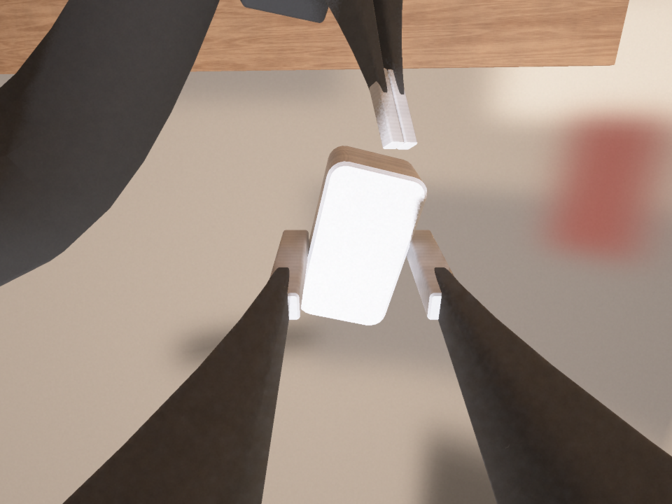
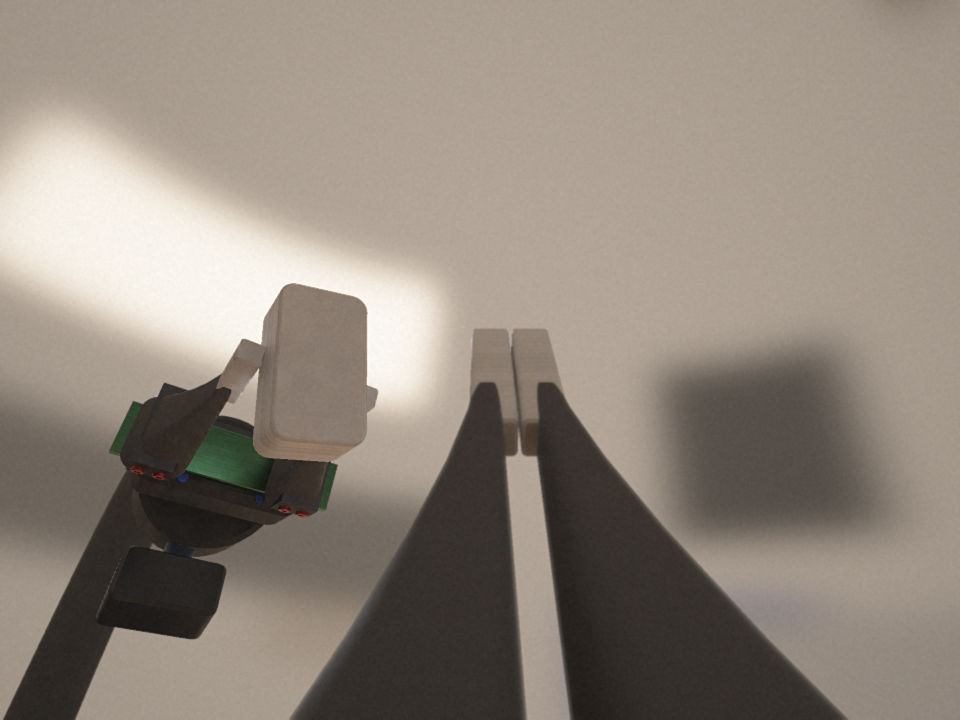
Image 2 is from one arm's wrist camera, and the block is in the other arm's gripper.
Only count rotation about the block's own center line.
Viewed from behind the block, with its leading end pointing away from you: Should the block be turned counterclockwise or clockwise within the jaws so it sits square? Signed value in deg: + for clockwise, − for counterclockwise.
-14
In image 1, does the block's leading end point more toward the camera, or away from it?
Away
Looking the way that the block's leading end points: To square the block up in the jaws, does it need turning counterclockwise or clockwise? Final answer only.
Counterclockwise
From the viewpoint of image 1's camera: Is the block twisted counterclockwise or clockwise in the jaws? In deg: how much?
Clockwise, 14°
